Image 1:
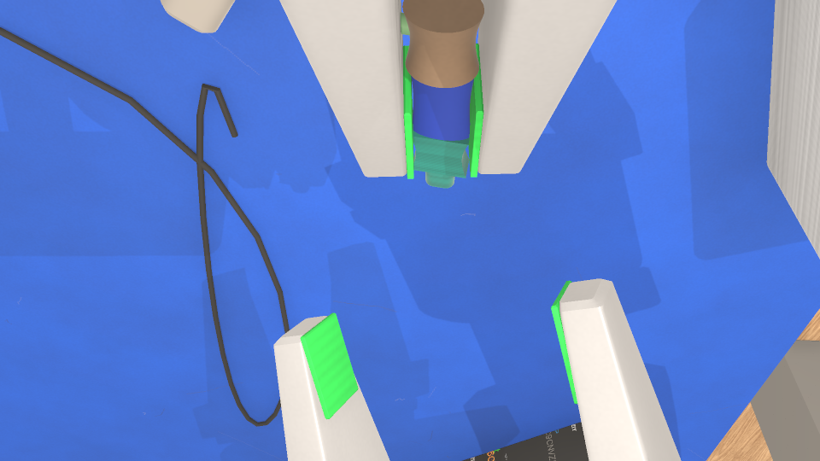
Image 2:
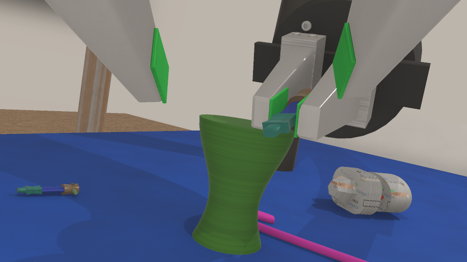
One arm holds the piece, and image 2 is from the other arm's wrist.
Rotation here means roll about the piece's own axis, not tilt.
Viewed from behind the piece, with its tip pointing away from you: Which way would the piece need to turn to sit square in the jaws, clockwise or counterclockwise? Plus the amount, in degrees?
12 deg counterclockwise
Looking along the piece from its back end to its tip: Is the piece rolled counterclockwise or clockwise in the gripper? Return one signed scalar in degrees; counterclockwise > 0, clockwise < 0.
-12
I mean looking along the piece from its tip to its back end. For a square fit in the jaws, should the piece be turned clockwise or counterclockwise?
Clockwise
